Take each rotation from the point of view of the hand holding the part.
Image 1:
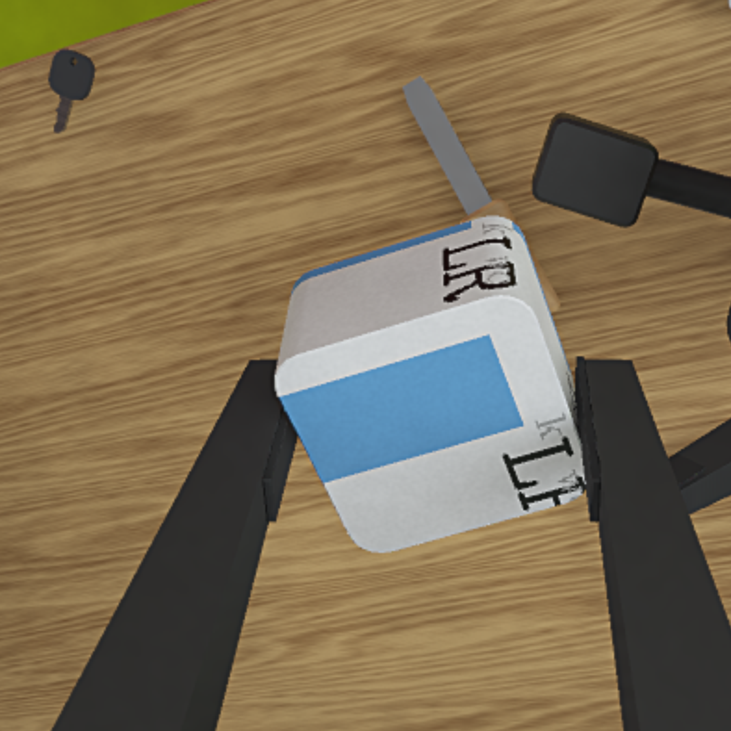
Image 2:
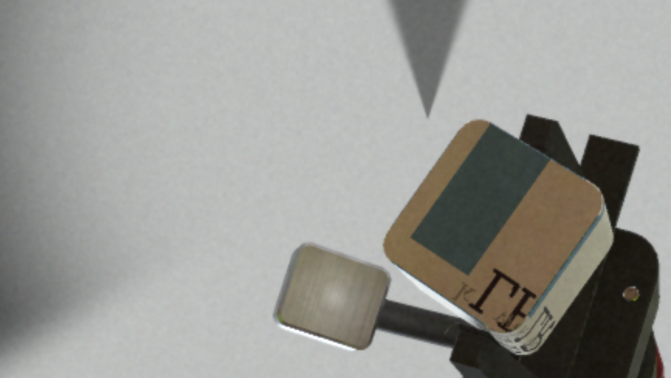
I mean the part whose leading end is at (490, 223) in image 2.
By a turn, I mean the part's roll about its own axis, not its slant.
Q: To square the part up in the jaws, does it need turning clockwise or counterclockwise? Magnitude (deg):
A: Clockwise, 18 degrees
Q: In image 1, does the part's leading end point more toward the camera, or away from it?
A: Away
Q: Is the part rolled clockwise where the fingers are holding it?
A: No
